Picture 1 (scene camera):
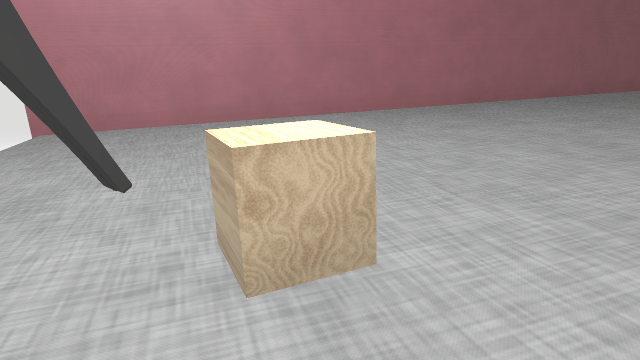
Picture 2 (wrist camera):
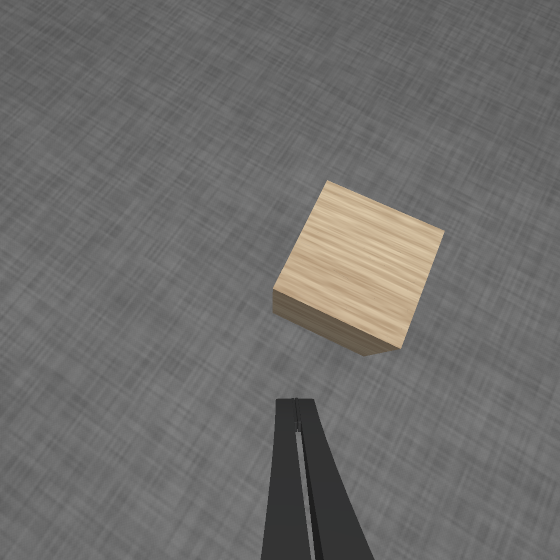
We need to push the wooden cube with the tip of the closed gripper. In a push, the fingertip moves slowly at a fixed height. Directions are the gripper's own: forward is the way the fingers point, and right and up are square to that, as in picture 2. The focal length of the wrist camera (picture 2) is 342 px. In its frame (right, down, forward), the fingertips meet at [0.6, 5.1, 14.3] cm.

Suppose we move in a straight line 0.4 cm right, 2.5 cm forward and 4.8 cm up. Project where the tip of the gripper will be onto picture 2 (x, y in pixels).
[302, 278]

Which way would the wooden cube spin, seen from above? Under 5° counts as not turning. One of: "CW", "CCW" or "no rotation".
CW

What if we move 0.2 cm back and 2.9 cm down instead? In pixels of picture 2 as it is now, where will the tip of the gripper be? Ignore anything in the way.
[293, 467]

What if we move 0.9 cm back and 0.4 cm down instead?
[295, 424]
